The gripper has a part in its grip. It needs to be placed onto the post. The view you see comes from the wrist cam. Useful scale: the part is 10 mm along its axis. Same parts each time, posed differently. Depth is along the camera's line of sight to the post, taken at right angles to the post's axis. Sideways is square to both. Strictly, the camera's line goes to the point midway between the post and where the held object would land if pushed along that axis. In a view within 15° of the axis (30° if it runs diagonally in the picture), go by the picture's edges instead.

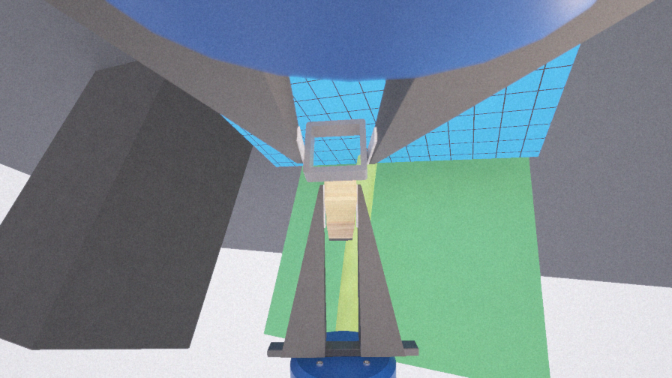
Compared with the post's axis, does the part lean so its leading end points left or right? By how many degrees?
5.0 degrees right

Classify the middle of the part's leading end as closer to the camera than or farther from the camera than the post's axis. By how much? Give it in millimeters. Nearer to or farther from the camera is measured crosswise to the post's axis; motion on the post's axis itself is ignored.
5 mm closer

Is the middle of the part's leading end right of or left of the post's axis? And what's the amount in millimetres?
2 mm left

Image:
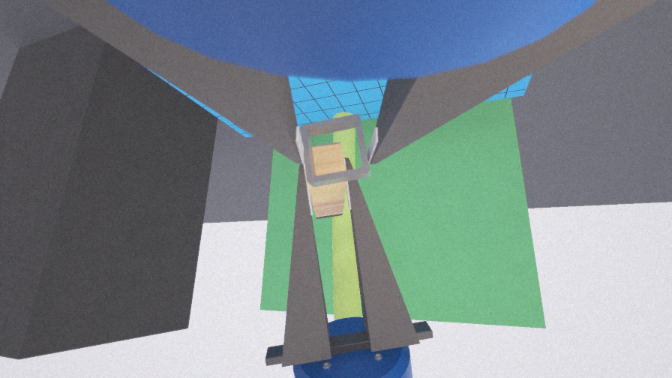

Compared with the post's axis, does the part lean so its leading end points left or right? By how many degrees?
9.2 degrees right

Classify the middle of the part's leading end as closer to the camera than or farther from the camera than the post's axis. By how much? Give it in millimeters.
1 mm farther

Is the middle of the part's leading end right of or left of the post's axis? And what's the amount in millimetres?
7 mm right

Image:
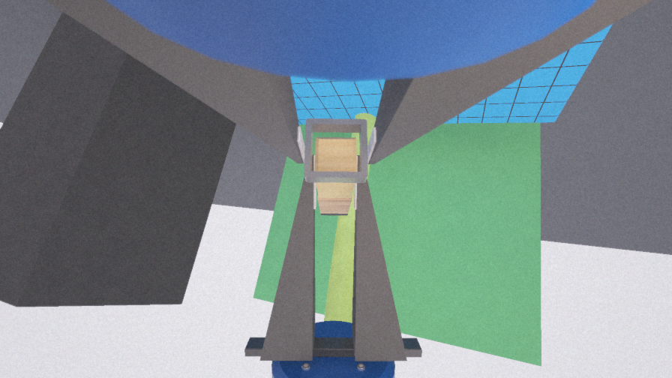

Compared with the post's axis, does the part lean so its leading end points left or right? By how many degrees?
0.0 degrees

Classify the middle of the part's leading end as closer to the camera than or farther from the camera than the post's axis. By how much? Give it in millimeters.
0 mm

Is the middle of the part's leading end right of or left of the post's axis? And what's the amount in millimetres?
0 mm

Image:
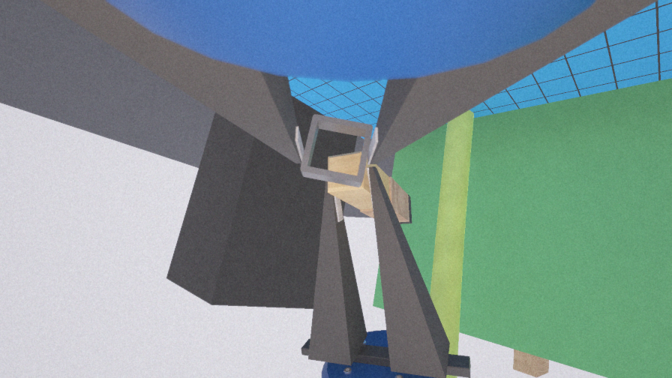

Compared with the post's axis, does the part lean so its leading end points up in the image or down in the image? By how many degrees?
15.9 degrees down

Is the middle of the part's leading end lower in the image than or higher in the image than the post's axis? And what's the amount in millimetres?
5 mm higher

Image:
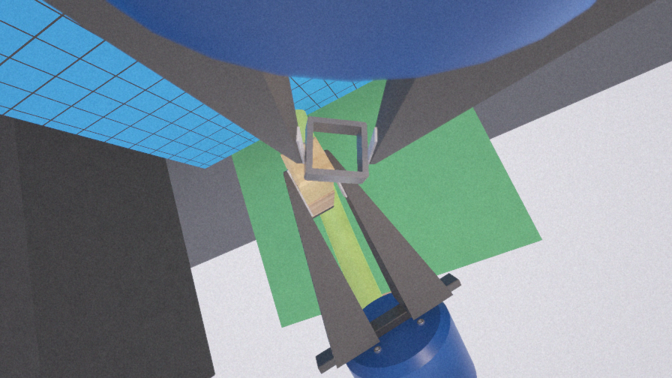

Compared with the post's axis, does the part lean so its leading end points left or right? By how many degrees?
10.7 degrees left

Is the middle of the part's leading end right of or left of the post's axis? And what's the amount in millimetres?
16 mm right

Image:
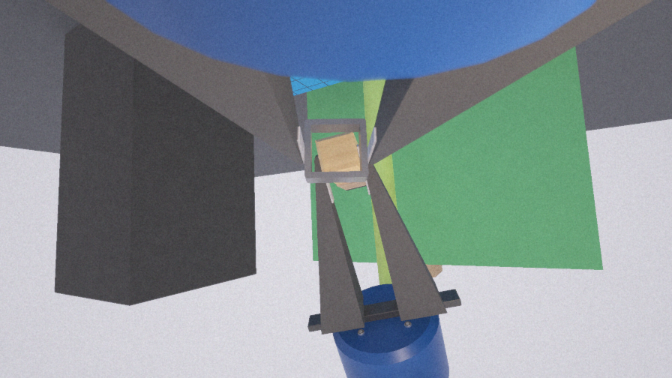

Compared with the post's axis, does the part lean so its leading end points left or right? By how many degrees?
9.2 degrees left

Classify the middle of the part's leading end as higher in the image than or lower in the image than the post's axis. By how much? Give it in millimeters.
2 mm lower

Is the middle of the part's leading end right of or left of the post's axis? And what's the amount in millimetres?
1 mm right
